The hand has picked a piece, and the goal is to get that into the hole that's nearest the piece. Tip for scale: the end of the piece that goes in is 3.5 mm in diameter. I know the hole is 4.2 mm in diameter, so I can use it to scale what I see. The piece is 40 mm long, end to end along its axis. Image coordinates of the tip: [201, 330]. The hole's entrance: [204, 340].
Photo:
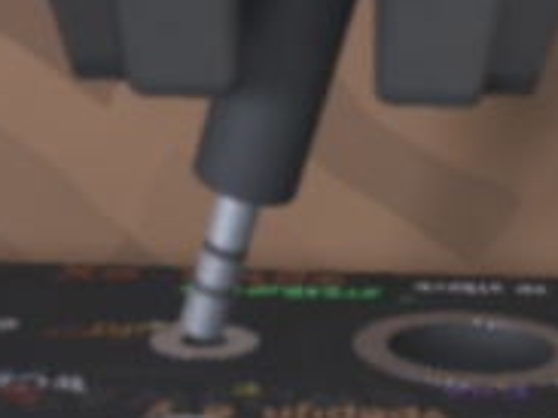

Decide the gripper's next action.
Swing the piece's back end 14° left and 16° farther from the camera, pivoting on its tip. Shift the piece 3.4 mm farther from the camera. Then slide it straight in.
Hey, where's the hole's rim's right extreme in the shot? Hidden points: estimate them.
[229, 340]
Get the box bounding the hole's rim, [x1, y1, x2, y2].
[179, 333, 229, 348]
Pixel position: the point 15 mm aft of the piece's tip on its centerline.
[248, 167]
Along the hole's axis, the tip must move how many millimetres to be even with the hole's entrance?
2.0 mm
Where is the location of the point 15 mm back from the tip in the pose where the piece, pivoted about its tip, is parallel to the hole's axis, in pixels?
[201, 145]
